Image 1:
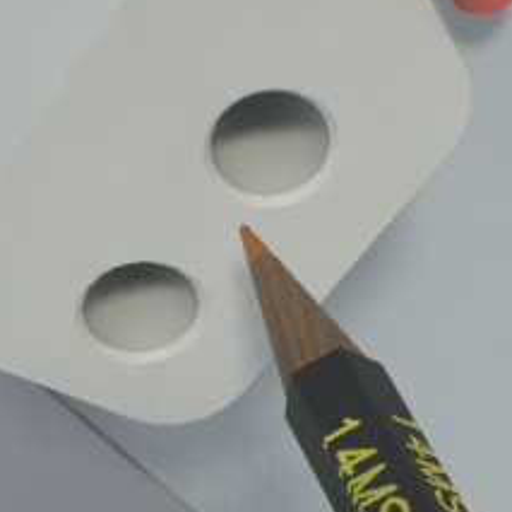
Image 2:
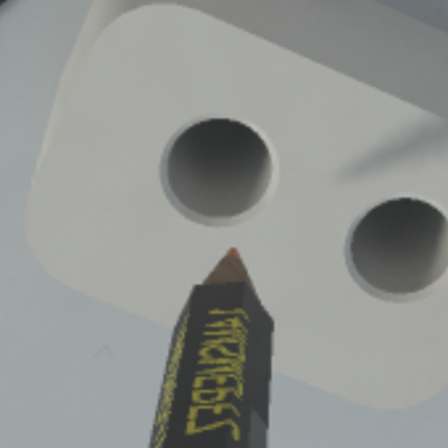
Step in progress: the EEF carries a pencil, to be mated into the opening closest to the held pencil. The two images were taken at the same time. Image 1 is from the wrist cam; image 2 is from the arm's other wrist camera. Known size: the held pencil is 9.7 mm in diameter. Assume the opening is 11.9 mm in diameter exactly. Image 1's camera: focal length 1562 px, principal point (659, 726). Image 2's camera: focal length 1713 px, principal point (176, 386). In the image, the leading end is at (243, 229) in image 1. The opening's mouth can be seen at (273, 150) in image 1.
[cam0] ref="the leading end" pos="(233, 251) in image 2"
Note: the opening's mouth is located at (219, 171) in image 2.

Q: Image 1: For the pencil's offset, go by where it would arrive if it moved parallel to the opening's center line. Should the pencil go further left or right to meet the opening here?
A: right

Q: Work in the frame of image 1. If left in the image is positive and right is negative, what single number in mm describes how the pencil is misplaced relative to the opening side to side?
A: +5.3 mm

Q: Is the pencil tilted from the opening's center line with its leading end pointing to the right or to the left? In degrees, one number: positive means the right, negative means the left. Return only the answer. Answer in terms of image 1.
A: -5.9

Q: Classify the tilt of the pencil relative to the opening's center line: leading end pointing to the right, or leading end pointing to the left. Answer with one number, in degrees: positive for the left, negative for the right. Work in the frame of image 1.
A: 5.9

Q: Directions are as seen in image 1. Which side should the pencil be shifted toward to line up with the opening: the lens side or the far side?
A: the far side

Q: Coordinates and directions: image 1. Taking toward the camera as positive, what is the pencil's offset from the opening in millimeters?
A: 1.3 mm
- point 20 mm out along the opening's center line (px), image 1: (327, 284)
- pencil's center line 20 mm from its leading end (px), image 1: (320, 367)
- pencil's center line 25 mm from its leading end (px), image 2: (222, 331)
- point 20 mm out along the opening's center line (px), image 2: (219, 238)
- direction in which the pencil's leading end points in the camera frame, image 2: [0.07, -0.37, 0.92]
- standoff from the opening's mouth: 0.0108 m
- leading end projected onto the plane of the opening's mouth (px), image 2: (232, 215)
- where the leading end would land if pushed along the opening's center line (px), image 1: (216, 157)

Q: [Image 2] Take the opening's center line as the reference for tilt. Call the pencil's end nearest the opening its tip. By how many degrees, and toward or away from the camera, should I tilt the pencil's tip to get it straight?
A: 5.2 degrees, toward the camera.

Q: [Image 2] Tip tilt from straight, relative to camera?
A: 5.2° away from the camera.

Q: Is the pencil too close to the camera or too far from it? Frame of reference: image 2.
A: Too far

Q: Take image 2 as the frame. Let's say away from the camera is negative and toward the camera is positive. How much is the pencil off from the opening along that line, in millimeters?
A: -5.3 mm
